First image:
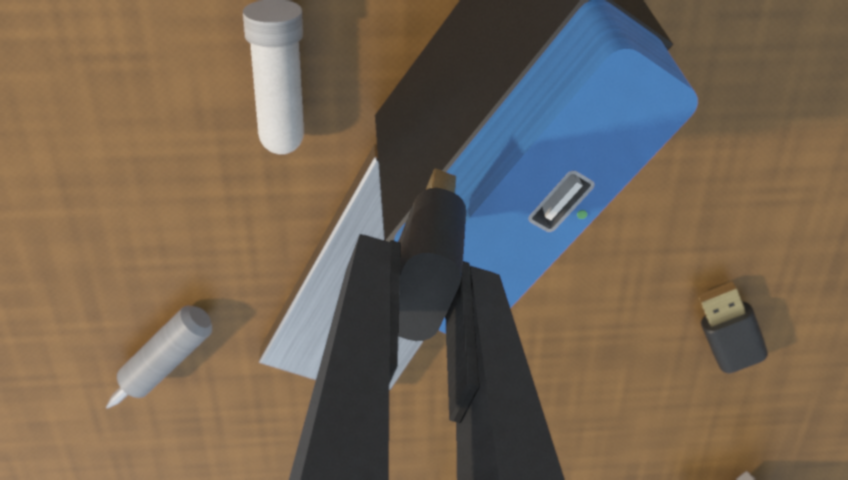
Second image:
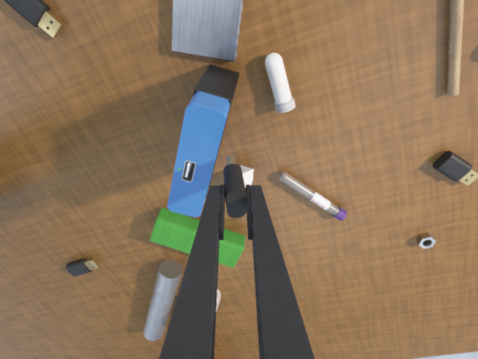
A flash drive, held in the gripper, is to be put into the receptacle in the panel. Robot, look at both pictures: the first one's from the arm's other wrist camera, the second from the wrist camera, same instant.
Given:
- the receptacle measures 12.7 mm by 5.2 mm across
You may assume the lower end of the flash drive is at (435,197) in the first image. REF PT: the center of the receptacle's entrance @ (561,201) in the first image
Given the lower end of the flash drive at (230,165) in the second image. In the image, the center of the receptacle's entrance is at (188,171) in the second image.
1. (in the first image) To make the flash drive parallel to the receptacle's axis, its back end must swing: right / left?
Right

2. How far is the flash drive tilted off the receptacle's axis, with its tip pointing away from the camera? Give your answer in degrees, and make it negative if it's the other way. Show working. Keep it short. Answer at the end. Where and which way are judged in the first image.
Tip at (435,197)
30 mm back along its center line: (423,284)
If it were straight, that would be at (451,299)
The difference has a component of 20.1 px closer to the camera
At about 4.72 px/mm, that's 20.1 / 4.72 = 4.3 mm
Its back end leans asin(4.3 / 30) = 8° that way, so its tip points farther from the camera
Answer: 8

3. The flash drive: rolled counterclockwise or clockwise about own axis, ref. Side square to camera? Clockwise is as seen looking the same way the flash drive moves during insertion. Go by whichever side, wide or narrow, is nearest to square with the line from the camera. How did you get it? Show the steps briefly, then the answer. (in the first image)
Across its tip, its midline runs from (423,193) to (446,201)
Square to the camera, that would run from (423,196) to (446,199)
So it's rolled about 14° clockwise
Answer: Clockwise

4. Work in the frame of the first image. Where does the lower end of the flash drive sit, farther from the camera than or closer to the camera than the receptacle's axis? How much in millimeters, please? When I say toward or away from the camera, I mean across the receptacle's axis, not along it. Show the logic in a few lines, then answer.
The first image: tip at (435,197), receptacle at (561,201)
The second image: tip at (230,165), receptacle at (188,171)
Let g be the gap along the axis, d the offset away from the first image's camera, and s the offset to the right in the first image
s ≈ -23.2 mm
In the first image it looks -8.5 mm out along the axis: 0.6 g + 0.8 d + 0.08 s = -8.5
In the second image it looks -11.8 mm out along the axis: 0.55 g - 0.45 d + 0.7 s = -11.8
Solving: g = 0.8 mm, d = -8.9 mm
Answer: 8.9 mm closer

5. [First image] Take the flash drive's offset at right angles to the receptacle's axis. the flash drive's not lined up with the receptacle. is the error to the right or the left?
to the left

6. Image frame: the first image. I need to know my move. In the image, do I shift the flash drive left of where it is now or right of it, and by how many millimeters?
Right of it, 23.2 mm

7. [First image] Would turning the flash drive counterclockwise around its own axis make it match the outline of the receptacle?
No

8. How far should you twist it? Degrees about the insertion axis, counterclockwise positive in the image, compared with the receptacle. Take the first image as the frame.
-15

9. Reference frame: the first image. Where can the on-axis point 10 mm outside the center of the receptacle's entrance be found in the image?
(571,232)

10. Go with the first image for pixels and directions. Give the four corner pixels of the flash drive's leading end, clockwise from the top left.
(434,167), (457,175), (435,227), (413,219)

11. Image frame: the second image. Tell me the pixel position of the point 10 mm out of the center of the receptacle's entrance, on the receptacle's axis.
(185,181)

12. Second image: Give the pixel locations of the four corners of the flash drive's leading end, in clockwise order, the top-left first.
(226,155), (234,155), (234,173), (226,174)

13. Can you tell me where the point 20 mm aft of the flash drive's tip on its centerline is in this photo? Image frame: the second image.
(233,186)

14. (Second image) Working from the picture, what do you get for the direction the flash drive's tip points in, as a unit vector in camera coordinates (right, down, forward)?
[-0.11, -0.57, 0.81]

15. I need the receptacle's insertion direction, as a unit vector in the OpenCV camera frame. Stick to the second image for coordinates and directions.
[0.07, -0.53, 0.84]

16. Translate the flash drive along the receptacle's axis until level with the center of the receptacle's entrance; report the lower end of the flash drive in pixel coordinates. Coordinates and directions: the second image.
(230,164)

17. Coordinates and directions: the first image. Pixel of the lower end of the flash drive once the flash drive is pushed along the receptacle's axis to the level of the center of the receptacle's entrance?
(434,195)

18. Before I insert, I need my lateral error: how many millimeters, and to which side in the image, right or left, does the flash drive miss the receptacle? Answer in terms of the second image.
21.4 mm, right
